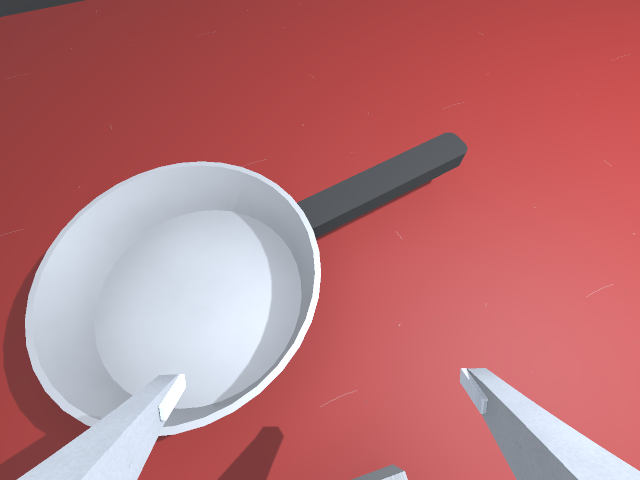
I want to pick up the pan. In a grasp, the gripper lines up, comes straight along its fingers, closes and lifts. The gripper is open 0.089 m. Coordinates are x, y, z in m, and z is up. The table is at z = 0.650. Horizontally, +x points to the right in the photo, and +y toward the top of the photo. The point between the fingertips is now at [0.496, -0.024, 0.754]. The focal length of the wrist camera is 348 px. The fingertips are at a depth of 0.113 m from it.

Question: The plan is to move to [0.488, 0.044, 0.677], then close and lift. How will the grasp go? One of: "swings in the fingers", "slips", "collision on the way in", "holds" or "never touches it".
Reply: swings in the fingers

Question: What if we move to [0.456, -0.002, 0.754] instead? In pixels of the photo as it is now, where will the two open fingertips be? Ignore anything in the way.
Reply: [84, 316] and [335, 310]

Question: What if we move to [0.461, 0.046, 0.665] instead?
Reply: [199, 280] and [337, 277]

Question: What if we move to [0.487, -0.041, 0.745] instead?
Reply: [160, 441] and [434, 435]

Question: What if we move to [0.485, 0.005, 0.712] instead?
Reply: [205, 326] and [393, 322]
